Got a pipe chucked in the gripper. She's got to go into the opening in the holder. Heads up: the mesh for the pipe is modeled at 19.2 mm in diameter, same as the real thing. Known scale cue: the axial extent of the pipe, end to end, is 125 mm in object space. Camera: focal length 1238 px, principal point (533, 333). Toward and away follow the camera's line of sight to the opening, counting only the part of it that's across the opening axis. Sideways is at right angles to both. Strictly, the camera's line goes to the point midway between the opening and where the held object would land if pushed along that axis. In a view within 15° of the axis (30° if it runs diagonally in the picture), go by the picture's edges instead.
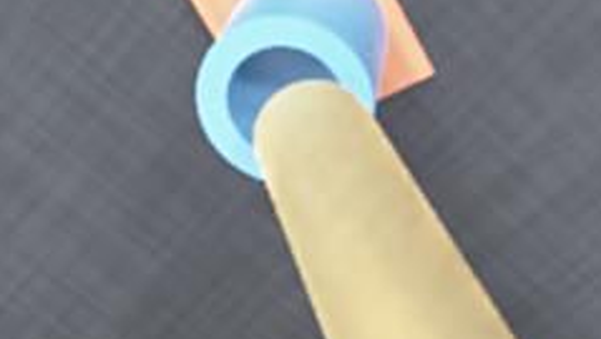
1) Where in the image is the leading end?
(315, 138)
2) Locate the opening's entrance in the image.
(285, 103)
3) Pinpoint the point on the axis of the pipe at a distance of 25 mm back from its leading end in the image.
(346, 201)
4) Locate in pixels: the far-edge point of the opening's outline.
(268, 155)
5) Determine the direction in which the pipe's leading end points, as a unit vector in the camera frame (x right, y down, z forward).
[-0.32, -0.48, 0.81]
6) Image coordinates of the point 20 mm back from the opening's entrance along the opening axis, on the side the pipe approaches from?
(268, 148)
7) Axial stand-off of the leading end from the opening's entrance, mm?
11 mm
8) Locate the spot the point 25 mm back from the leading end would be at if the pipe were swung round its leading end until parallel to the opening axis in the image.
(295, 202)
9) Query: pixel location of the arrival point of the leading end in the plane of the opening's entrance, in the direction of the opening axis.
(322, 115)
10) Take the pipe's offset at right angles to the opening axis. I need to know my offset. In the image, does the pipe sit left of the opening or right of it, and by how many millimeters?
Right of it, 6 mm
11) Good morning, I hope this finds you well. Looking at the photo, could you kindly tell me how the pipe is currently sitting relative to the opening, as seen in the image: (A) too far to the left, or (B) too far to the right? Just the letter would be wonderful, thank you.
B
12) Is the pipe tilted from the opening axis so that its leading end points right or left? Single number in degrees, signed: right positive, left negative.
-15
